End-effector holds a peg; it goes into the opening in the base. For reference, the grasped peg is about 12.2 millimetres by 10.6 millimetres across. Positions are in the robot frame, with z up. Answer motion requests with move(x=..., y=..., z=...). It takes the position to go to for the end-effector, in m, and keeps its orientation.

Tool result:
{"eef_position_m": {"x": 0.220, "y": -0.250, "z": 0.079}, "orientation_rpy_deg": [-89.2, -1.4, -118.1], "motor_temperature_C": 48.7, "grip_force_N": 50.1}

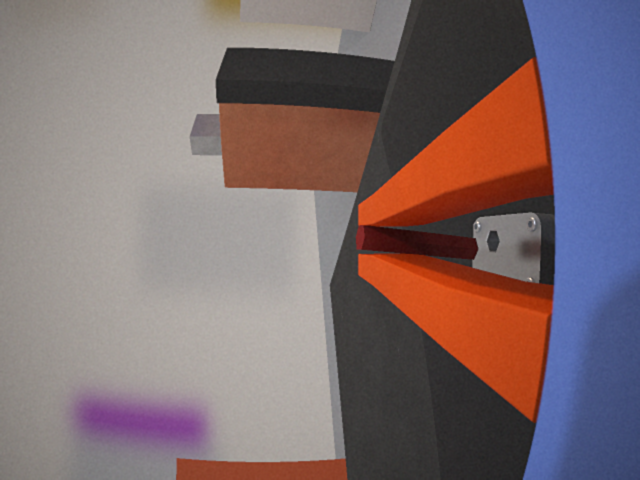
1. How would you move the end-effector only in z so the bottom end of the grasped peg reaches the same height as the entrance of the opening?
move(x=0.220, y=-0.250, z=0.061)
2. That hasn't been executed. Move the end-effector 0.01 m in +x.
move(x=0.230, y=-0.250, z=0.079)
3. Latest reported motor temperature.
48.7 C
